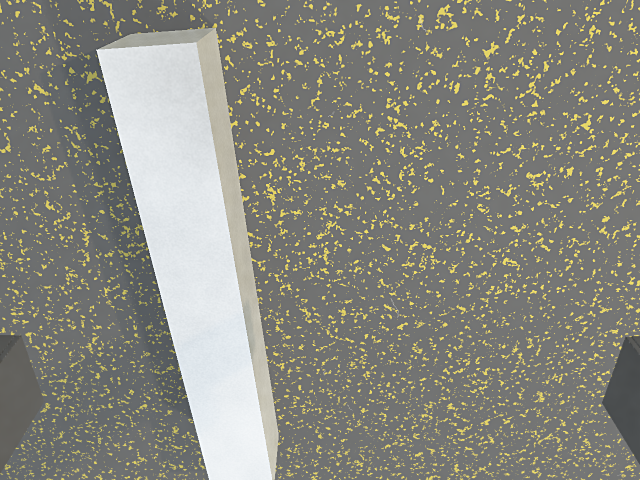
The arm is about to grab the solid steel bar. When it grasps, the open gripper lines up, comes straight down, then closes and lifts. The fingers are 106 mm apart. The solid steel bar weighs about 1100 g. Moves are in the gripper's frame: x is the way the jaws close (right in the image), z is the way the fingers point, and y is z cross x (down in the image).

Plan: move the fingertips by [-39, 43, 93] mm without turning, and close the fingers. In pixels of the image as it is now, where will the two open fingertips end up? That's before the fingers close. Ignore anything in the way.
[78, 282] and [359, 282]

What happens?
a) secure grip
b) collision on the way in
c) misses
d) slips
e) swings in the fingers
a
